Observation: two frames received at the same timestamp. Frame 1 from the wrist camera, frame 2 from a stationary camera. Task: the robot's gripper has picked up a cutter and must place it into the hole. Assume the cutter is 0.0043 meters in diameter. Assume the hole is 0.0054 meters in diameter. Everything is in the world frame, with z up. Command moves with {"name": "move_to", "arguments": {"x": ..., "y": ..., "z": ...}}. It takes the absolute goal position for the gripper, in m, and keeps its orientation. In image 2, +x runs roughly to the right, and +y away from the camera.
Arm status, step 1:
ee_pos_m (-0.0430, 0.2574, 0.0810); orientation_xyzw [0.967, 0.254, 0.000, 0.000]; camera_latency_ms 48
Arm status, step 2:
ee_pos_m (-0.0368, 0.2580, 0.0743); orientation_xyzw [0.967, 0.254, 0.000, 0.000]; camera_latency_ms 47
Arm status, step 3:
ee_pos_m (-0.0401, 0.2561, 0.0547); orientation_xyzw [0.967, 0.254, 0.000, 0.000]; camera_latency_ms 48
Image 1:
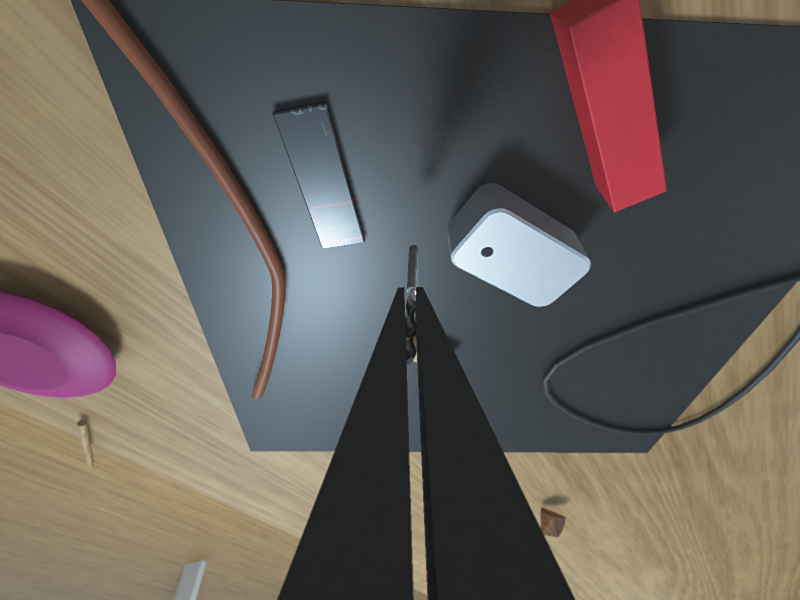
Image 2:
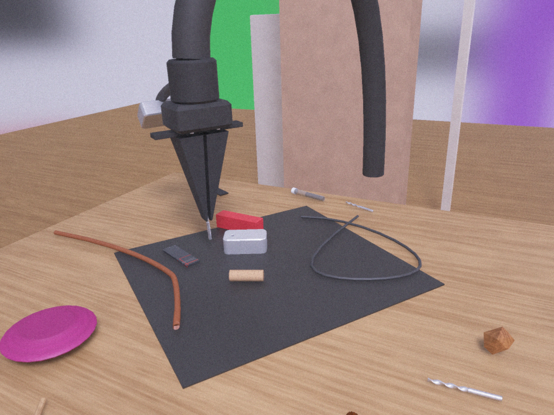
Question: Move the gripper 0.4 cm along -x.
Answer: {"name": "move_to", "arguments": {"x": -0.0441, "y": 0.2561, "z": 0.0547}}
